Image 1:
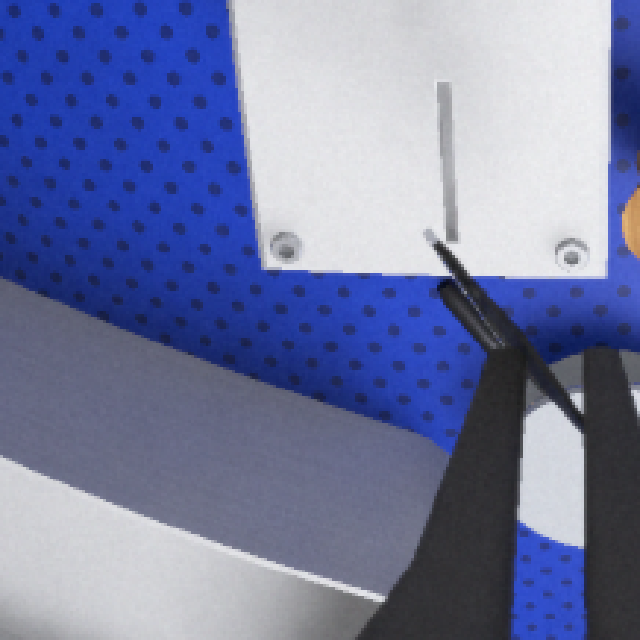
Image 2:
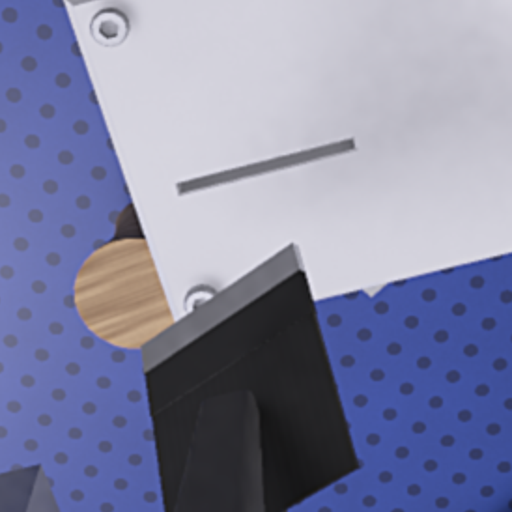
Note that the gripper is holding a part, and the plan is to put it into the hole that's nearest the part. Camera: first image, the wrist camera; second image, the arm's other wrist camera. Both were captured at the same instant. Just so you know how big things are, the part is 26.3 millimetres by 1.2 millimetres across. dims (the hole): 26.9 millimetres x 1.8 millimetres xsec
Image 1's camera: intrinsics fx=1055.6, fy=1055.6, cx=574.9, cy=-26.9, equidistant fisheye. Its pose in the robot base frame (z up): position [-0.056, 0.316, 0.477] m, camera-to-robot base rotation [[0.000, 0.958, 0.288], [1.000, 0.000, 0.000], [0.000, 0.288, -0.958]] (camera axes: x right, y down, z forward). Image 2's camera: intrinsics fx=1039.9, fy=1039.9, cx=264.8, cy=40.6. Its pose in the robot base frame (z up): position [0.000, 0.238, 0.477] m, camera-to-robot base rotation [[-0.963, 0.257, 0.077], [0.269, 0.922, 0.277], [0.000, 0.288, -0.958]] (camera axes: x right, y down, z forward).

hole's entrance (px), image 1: (447, 165)
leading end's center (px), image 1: (473, 298)
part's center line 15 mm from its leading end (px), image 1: (521, 351)
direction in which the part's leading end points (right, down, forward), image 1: [-0.47, -0.18, 0.87]
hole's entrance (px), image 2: (265, 166)
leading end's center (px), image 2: (217, 297)
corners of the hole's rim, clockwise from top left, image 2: (176, 183), (352, 138), (355, 149), (179, 194)
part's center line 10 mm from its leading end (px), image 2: (231, 366)
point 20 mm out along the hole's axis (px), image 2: (265, 229)
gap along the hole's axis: 24 mm
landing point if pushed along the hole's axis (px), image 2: (224, 213)
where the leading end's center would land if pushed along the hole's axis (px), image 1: (486, 211)

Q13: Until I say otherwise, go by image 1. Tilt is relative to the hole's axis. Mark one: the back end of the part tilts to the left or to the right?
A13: right

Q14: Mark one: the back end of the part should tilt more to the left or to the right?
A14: left

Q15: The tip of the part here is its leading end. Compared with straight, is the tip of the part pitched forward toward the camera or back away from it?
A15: The tip is pitched back away from the camera.

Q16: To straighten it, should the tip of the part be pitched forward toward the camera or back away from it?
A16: The tip should be pitched forward toward the camera.

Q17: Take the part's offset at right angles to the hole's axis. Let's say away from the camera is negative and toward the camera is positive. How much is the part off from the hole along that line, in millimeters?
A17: -7 mm

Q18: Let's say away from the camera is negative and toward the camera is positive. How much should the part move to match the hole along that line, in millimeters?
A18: +7 mm

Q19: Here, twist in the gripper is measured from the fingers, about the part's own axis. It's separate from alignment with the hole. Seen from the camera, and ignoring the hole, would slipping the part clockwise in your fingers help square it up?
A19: Yes

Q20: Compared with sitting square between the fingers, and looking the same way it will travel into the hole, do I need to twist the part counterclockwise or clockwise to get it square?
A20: clockwise

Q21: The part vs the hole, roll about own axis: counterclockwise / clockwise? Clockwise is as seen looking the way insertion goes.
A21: counterclockwise

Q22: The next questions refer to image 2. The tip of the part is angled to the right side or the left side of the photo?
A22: It is angled to the left side.

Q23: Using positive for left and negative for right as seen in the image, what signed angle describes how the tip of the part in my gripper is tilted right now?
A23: 13°

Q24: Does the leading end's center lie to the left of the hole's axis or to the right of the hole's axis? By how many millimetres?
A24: 6 mm left

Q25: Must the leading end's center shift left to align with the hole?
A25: no
